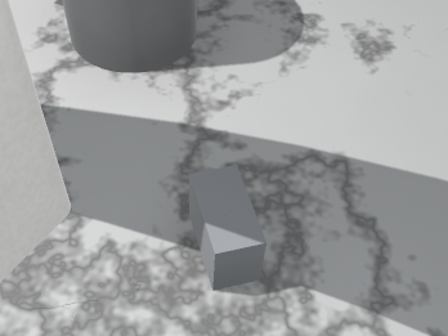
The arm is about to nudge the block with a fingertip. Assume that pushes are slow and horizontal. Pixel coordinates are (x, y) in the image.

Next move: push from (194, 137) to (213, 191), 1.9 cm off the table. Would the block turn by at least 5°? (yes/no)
no
